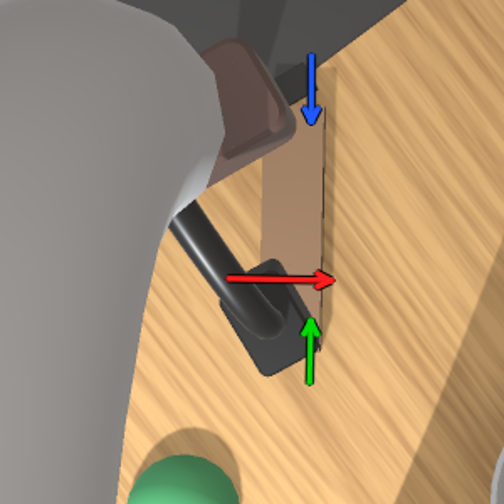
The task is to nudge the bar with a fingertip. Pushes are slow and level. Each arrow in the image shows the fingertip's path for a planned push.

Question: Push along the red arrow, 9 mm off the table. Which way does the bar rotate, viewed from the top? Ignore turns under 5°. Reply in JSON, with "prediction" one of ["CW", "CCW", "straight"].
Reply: {"prediction": "CCW"}
